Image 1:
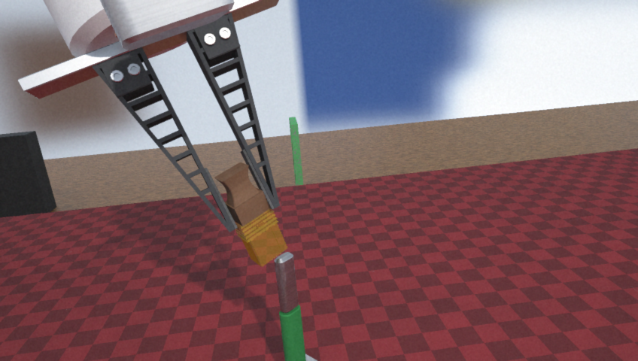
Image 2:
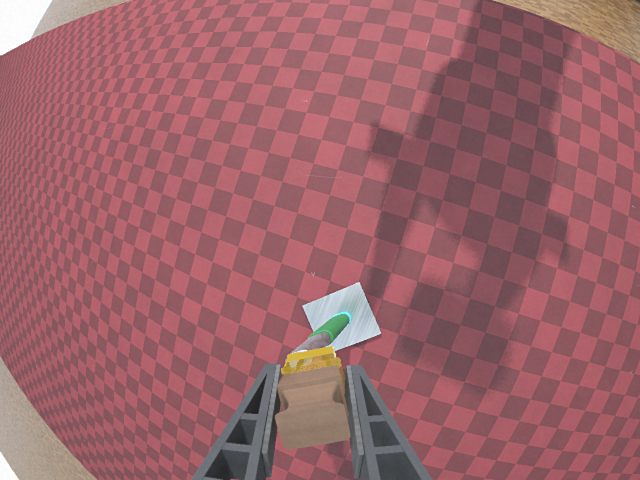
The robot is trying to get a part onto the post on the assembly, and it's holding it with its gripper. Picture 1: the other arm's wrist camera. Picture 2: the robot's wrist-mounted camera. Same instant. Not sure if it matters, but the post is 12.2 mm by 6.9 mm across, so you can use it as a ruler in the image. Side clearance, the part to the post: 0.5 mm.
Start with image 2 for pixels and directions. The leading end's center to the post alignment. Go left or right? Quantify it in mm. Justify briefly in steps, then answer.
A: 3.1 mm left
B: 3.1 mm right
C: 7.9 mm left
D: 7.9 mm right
Leading end at (313, 365), post at (297, 361)
Gap along the axis ≈ 3.5 mm
Pushed straight on, it lands at (316, 362)
Its miss has a component of 19.0 px right
Scale that way ≈ 2.4 px/mm
Offset = 19.0 / 2.4 = 7.9 mm
Final answer: C
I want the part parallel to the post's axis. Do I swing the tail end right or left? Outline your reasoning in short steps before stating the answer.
Leading end at (313, 365)
50 mm back along its center line: (313, 421)
If it were straight, that would be at (256, 426)
The difference has a component of 54.7 px right
At about 3.93 px/mm, that's 54.7 / 3.93 = 13.9 mm
Its tail end leans asin(13.9 / 50) = 16° that way, so its leading end points left
Final answer: left
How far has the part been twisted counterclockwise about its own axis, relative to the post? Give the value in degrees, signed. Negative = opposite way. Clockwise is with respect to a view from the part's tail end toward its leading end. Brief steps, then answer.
Across its leading end, its midline runs from (290, 369) to (336, 360)
Matched to the post, that would run from (292, 373) to (335, 356)
So it's rolled about 12° clockwise
Final answer: -12
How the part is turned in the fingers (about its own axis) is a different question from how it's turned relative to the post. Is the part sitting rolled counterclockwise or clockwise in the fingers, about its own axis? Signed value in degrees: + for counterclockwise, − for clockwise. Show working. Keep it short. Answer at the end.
Across its leading end, its midline runs from (290, 369) to (336, 360)
Square in the fingers, that would run from (290, 364) to (337, 365)
So it's rolled about 12° counterclockwise
Final answer: 12
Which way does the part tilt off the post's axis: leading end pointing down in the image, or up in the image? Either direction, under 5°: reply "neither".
neither
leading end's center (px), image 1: (269, 253)
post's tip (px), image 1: (283, 255)
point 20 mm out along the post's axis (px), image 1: (279, 222)
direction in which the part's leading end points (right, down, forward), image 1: [0.30, 0.84, 0.45]
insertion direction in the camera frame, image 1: [0.08, 0.95, 0.31]
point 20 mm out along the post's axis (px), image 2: (278, 378)
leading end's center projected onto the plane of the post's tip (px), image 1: (270, 259)
